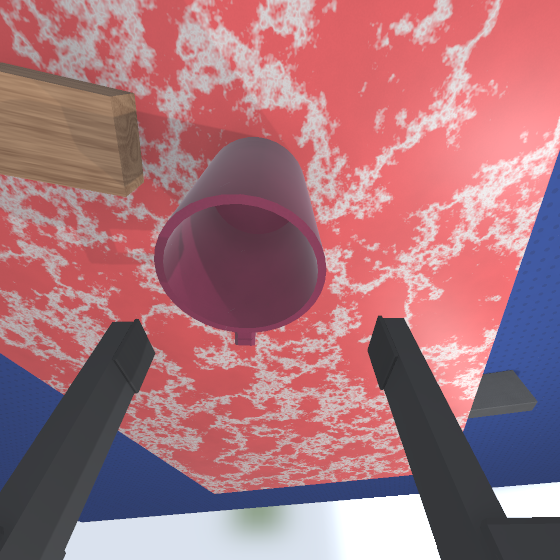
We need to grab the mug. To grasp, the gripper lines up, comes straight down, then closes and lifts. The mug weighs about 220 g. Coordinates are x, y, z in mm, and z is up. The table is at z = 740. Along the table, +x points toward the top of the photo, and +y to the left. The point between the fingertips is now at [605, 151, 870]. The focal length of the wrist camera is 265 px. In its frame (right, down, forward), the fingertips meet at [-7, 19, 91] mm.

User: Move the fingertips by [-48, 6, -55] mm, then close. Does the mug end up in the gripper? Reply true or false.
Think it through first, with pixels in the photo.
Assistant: Open fingertips: [195, 317] and [319, 315]
Their height above the table: 75 mm
Way in: clear.
The fingers overlap it by 14 mm from their tips.
Width at the pads: 11 mm
Once gripped, the pads press on it head-on.
Weight: about 220 g
Center of mass: [251, 228], 46 mm horizontally from the middle of where it's gripped
The pads can hold that.
Answer: true
